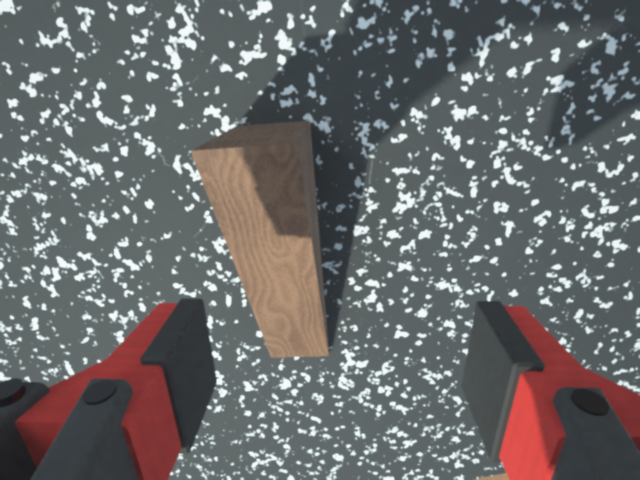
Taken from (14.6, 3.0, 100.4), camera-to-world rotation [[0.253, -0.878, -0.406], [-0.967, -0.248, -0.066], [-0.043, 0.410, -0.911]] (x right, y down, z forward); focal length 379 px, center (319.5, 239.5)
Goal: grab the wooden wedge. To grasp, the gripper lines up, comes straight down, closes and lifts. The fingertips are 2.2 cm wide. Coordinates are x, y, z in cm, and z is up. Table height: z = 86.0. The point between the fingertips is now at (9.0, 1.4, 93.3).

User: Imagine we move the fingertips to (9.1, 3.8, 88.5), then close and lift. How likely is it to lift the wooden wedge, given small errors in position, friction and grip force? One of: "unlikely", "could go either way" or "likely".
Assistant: likely

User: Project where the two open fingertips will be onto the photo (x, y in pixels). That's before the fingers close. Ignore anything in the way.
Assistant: (186, 234) and (360, 234)

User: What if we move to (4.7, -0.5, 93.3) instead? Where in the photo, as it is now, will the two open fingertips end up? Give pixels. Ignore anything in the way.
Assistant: (256, 472) and (468, 479)

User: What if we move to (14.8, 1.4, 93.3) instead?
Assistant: (256, 89) and (609, 83)

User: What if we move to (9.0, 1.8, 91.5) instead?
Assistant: (220, 297) and (436, 299)

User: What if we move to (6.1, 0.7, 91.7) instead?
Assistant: (238, 386) and (436, 389)

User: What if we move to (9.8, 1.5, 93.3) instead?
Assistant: (215, 313) and (482, 316)

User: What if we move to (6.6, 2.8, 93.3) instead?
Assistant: (147, 400) and (378, 405)

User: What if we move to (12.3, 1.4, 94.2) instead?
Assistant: (220, 236) and (563, 237)
